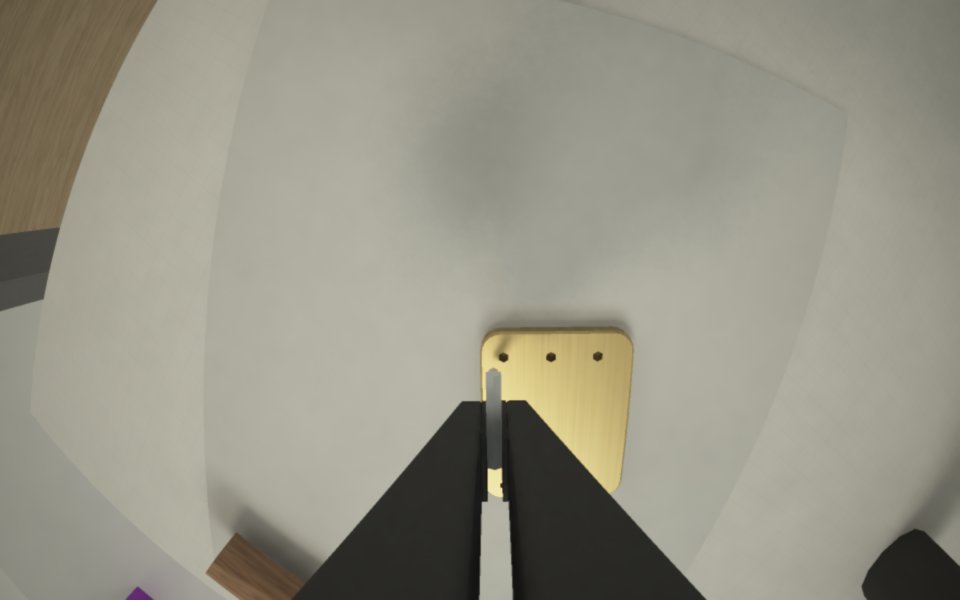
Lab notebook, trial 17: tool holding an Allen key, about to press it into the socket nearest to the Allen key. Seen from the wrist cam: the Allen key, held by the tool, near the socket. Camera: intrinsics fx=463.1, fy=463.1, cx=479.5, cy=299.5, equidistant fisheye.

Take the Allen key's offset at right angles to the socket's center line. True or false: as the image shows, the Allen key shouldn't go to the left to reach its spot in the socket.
True
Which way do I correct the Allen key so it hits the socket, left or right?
right
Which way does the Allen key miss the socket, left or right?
left
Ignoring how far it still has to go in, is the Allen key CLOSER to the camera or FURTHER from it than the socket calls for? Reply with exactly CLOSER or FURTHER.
FURTHER
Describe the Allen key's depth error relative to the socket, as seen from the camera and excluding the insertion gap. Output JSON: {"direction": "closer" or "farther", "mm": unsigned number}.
{"direction": "farther", "mm": 3.3}
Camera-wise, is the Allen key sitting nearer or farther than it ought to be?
farther
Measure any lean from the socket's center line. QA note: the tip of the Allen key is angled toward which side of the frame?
Left
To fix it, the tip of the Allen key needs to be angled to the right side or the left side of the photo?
It needs to be angled to the right side.
